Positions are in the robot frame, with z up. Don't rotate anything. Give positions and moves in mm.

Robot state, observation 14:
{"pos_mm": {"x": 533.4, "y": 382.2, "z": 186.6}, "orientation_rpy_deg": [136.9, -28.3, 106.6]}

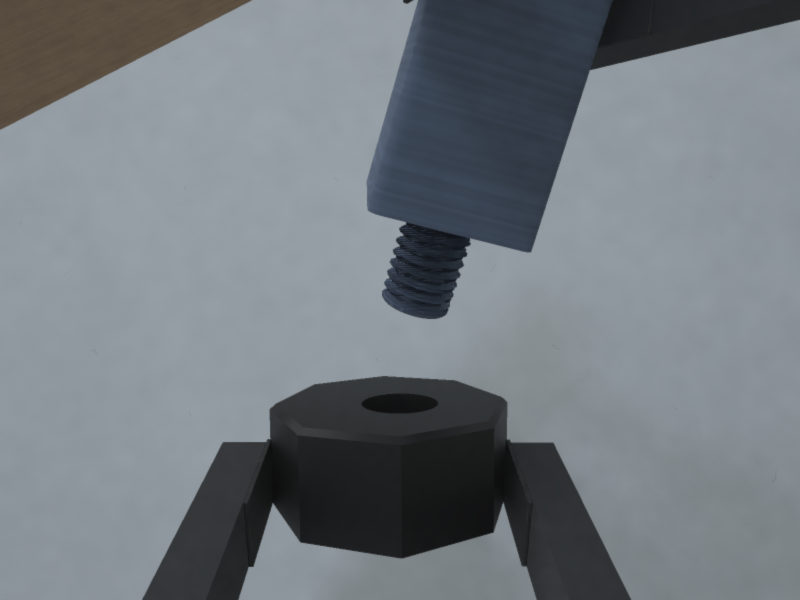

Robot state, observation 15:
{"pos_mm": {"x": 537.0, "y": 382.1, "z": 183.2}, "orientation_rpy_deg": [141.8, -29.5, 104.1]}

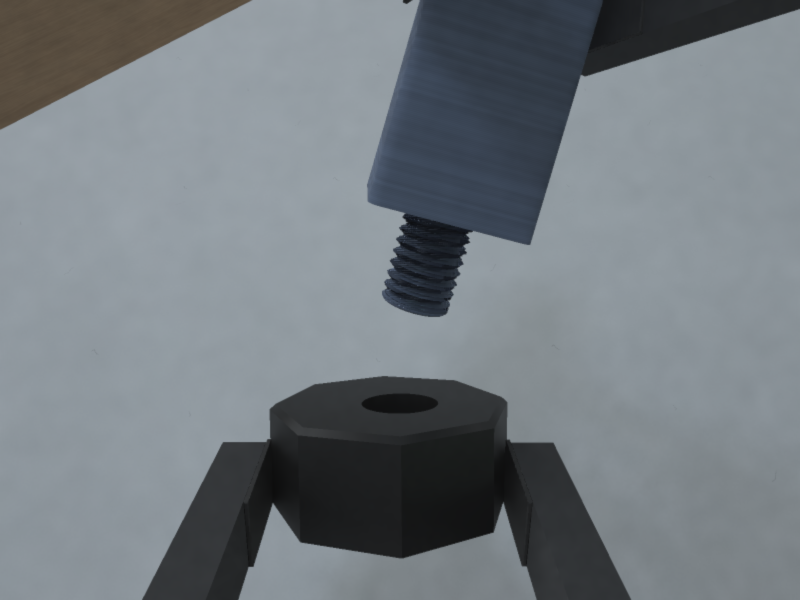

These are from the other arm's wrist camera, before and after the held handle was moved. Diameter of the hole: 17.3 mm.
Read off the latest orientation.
[141.8, -29.5, 104.1]
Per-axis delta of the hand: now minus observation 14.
{"x": 3.6, "y": -0.1, "z": -3.4}
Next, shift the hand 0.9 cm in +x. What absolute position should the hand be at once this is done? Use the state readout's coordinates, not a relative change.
{"x": 546.0, "y": 382.1, "z": 183.2}
